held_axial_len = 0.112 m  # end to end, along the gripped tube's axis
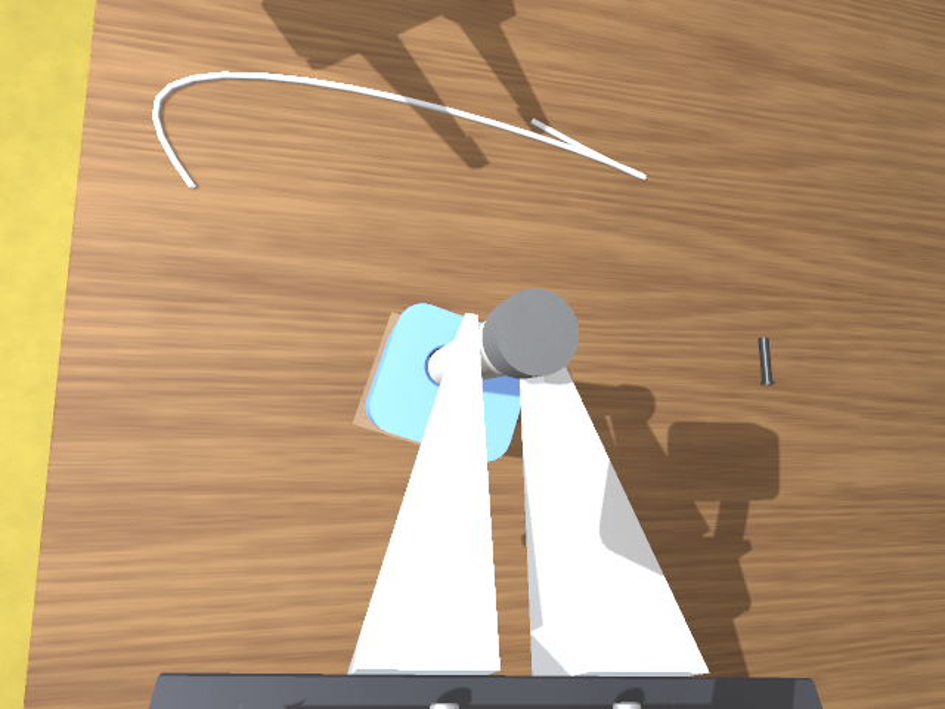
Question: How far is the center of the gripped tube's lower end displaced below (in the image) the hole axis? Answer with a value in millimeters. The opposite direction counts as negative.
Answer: 0

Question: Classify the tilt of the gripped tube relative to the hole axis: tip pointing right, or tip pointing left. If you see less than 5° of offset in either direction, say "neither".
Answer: neither
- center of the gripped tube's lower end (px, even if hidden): [447, 367]
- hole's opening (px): [446, 366]
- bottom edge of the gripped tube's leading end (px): [447, 384]
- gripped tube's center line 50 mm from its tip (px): [474, 356]
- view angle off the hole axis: 11°
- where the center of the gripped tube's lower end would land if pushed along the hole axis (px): [446, 367]
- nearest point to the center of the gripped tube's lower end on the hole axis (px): [447, 366]
